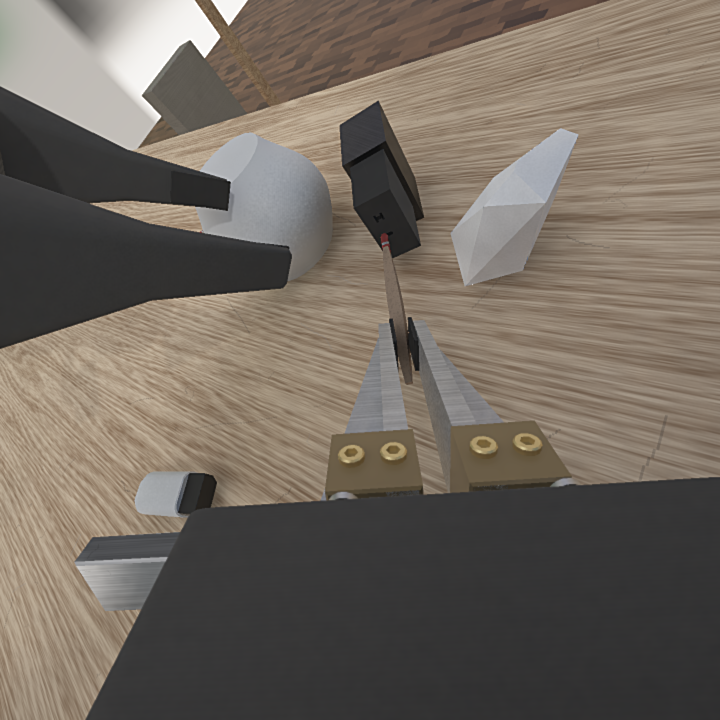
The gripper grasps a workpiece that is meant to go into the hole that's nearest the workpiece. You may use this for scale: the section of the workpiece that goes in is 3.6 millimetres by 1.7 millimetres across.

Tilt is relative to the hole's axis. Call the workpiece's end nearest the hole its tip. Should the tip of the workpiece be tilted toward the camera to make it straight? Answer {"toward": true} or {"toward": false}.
{"toward": false}

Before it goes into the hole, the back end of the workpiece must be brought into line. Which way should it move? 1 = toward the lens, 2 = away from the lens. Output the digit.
1

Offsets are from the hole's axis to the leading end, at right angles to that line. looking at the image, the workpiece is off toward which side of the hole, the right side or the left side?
the left side

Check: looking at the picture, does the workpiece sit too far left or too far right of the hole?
Too far left

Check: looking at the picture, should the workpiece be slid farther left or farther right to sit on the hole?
Farther right
